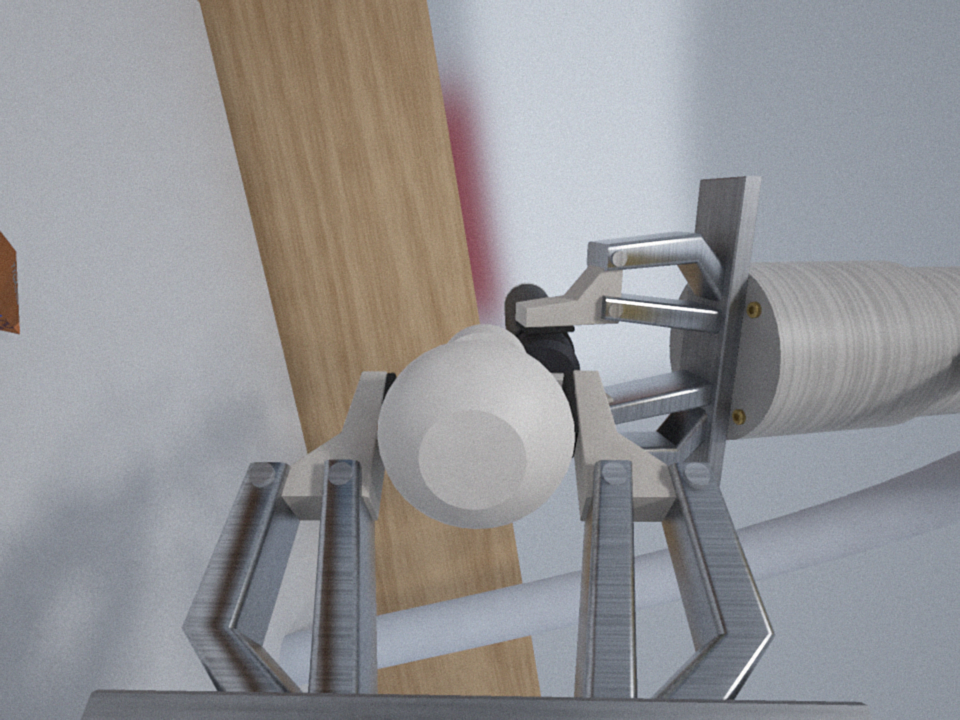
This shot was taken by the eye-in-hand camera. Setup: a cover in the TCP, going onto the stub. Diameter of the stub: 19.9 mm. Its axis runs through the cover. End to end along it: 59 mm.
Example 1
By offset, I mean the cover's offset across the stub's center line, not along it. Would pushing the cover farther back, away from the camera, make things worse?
No

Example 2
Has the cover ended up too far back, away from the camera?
No

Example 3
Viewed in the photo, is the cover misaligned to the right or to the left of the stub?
Left

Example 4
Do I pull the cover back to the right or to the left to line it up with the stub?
right
